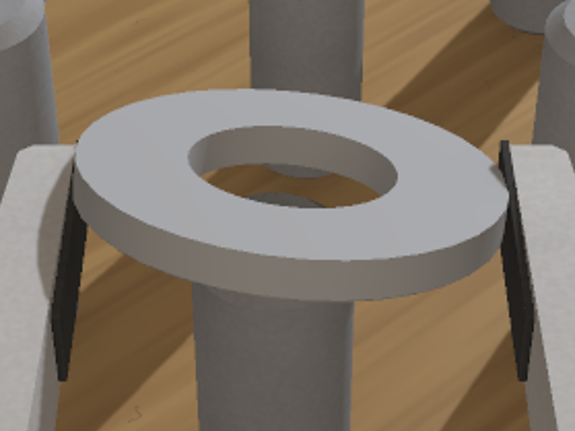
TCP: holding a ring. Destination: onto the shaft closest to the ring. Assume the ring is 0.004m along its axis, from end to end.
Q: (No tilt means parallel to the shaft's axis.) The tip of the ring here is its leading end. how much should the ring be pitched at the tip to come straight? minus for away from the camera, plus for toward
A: -19.3°

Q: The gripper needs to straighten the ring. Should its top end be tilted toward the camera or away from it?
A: toward

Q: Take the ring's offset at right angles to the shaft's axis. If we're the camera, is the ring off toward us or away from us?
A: toward us

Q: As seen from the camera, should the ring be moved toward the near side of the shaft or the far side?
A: far

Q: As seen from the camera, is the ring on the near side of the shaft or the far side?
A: near

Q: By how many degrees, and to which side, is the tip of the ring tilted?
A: 5.9° to the left

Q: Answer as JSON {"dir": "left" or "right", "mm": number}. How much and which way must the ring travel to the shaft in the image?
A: {"dir": "left", "mm": 1.6}
